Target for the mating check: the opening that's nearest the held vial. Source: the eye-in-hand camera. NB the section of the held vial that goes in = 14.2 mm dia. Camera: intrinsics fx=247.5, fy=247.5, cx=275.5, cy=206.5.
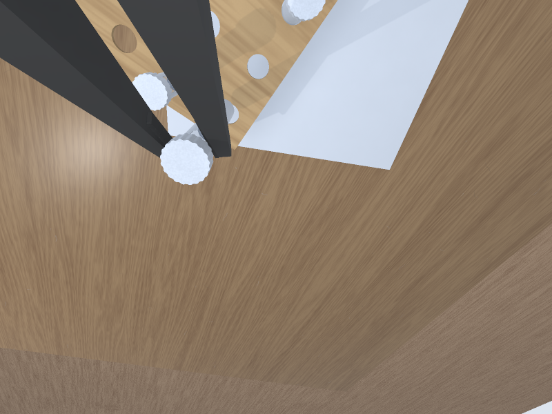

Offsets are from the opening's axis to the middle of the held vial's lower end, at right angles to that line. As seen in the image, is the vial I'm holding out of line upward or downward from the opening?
upward
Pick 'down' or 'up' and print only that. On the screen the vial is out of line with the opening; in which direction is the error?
up
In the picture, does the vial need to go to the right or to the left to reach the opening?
It needs to go to the right.
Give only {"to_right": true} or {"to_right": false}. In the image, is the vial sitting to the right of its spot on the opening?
{"to_right": false}
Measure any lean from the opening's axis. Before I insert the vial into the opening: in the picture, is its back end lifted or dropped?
Lifted
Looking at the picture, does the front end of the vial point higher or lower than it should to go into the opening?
lower
